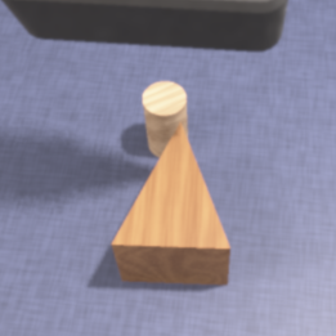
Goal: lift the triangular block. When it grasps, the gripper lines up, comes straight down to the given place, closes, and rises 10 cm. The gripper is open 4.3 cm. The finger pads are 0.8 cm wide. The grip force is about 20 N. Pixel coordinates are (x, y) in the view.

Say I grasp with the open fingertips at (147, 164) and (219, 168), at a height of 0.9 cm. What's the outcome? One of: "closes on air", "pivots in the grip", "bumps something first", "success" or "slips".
success
